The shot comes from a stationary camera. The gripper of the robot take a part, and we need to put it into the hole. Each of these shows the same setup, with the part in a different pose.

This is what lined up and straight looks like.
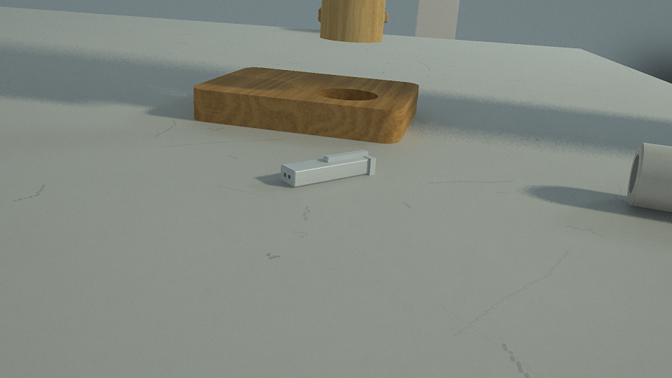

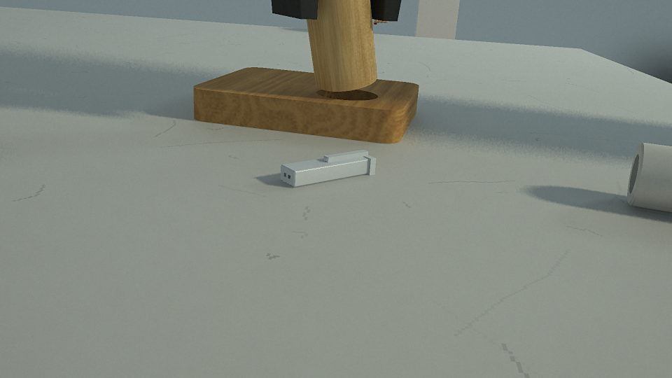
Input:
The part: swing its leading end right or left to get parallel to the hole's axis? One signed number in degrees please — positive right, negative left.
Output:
-10
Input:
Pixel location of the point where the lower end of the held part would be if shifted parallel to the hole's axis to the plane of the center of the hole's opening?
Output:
(345, 95)
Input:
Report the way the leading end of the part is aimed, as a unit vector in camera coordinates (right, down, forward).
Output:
[0.12, 0.86, 0.49]
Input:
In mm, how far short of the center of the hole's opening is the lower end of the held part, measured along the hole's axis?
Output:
5.8 mm

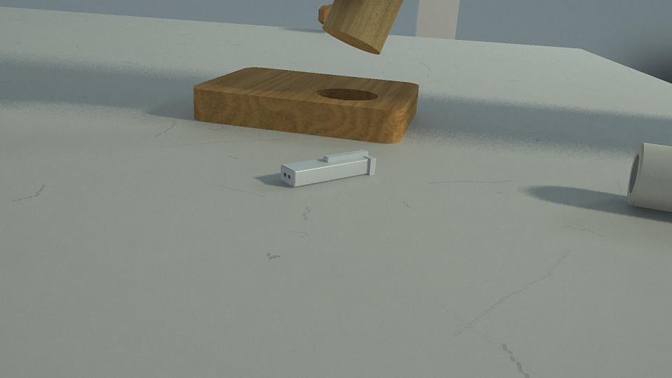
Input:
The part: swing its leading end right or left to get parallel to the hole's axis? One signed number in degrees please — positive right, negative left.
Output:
20
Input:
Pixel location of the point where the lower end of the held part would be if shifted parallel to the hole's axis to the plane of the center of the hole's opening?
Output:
(347, 95)
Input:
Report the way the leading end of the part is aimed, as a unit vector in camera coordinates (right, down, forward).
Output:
[-0.40, 0.91, 0.08]
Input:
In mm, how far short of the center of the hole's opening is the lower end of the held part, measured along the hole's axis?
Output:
20.0 mm

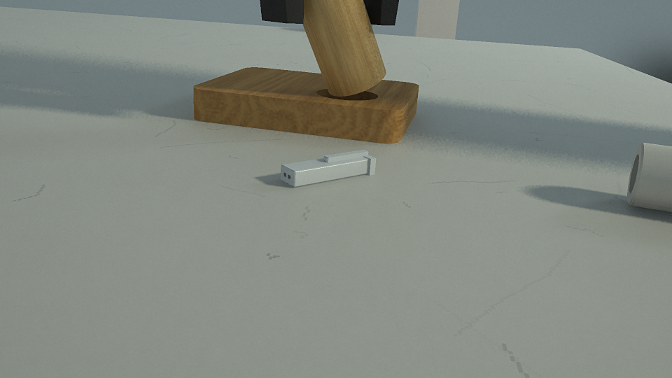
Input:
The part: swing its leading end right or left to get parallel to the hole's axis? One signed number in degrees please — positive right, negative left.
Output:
-22
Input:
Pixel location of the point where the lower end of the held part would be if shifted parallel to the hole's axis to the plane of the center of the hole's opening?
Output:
(355, 94)
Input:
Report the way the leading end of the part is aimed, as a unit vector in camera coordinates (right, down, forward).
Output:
[0.33, 0.79, 0.52]
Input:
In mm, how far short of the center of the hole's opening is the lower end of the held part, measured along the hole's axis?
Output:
5.2 mm

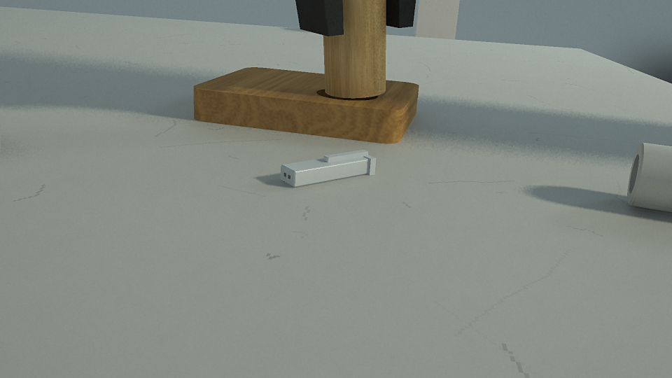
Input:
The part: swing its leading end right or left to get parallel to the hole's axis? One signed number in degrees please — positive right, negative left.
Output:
-5
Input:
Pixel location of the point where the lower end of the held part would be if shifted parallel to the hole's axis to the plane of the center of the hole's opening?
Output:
(355, 94)
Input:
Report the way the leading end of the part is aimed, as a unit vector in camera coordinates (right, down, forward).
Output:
[0.03, 0.92, 0.39]
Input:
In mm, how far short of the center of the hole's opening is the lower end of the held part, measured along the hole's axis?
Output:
1.4 mm

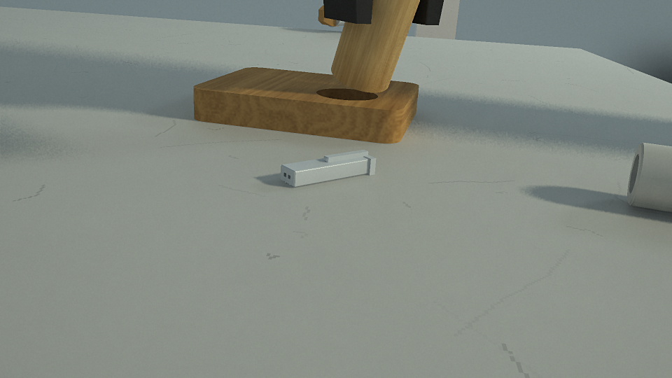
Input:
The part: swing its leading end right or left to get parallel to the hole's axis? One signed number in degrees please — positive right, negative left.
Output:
13
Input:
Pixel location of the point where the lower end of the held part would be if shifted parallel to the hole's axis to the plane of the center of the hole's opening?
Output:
(358, 92)
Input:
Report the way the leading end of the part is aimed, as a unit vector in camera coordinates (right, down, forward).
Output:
[-0.27, 0.76, 0.59]
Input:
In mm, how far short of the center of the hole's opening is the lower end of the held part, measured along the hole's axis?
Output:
6.3 mm

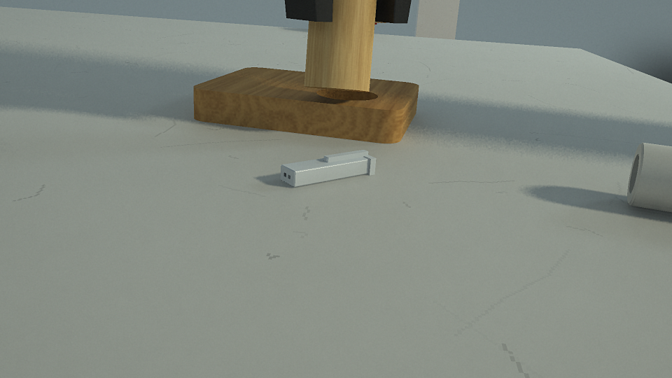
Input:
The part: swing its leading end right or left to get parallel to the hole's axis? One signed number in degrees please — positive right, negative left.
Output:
1
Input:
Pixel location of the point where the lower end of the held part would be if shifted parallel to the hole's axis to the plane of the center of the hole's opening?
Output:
(335, 101)
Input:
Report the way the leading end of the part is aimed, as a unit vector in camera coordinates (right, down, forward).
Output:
[-0.08, 0.99, 0.14]
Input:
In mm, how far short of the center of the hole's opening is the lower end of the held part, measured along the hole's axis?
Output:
4.3 mm

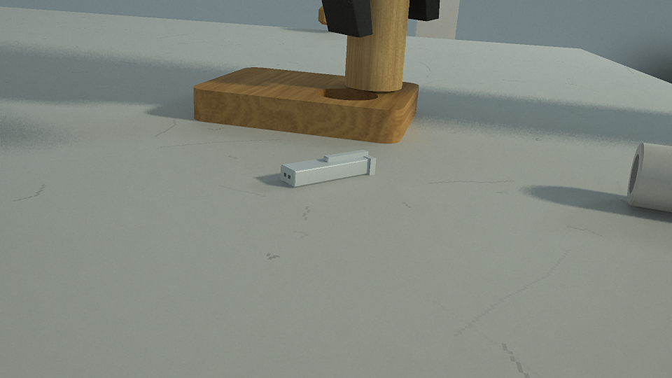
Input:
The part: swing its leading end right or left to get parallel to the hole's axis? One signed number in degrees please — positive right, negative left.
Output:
-1
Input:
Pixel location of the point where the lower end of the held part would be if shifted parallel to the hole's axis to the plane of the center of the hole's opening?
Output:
(372, 89)
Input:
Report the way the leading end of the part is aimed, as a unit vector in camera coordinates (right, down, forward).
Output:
[-0.05, 0.94, 0.35]
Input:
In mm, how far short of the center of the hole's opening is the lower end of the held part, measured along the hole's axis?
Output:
1.4 mm
